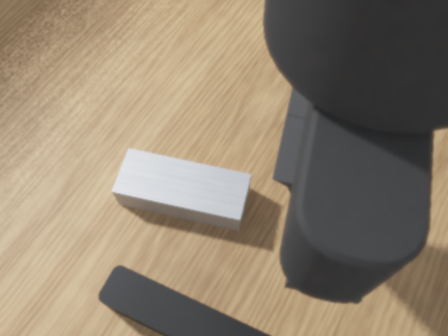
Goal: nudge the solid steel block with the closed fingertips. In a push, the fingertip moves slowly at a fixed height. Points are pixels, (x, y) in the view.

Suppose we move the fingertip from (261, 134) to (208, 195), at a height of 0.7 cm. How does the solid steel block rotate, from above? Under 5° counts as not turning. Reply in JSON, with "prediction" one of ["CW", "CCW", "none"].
{"prediction": "CW"}
